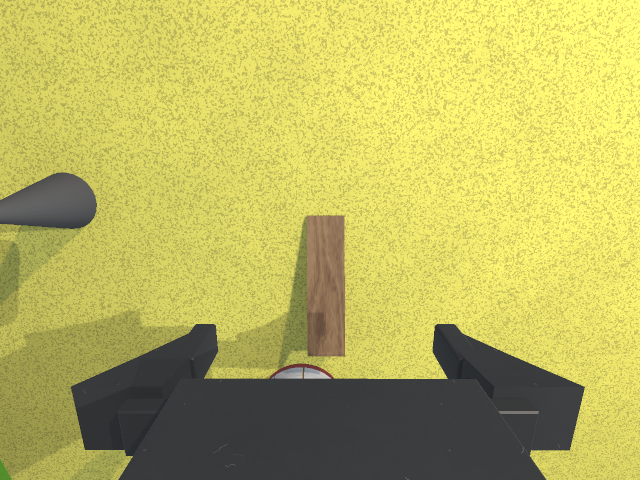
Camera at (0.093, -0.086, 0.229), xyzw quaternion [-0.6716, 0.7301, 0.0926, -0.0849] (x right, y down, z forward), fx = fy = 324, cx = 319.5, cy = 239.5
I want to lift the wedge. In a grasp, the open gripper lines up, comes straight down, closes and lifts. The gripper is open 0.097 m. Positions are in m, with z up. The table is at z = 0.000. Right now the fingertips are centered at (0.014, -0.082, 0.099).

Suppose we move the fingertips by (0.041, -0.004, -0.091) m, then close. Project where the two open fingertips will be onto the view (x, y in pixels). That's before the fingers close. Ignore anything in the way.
(253, 213) and (394, 213)

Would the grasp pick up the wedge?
No.

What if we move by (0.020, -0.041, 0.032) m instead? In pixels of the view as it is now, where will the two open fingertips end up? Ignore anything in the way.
(298, 328) and (587, 328)

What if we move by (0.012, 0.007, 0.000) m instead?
(197, 314) and (417, 314)

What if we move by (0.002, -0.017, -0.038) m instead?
(267, 296) and (441, 296)

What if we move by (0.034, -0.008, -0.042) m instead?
(245, 240) and (422, 240)
